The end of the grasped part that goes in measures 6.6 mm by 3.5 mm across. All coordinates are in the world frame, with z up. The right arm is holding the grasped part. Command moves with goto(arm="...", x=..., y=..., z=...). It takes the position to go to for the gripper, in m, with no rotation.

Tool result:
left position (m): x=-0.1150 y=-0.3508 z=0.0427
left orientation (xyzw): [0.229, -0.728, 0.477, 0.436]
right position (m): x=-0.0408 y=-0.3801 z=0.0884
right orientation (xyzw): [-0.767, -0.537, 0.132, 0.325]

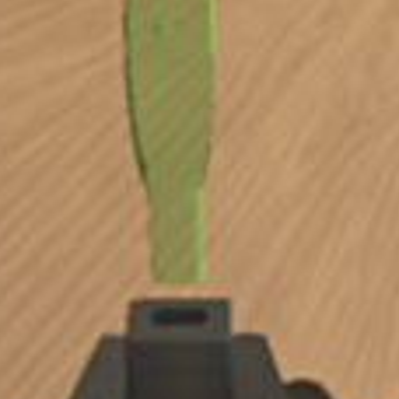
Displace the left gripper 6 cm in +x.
goto(arm="left", x=-0.0550, y=-0.3508, z=0.0427)
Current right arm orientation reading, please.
[-0.767, -0.537, 0.132, 0.325]
